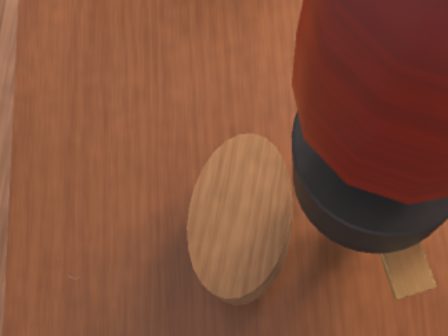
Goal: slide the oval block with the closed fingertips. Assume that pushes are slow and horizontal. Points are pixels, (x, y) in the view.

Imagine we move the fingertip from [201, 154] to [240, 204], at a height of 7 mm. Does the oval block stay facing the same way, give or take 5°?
No
